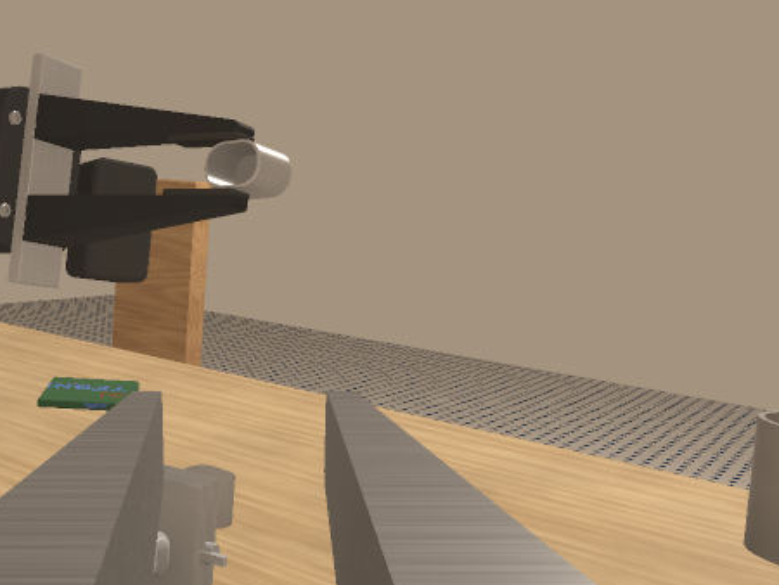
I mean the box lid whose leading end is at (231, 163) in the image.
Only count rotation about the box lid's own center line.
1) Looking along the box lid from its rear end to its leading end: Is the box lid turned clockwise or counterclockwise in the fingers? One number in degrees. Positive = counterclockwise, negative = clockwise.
-4.3
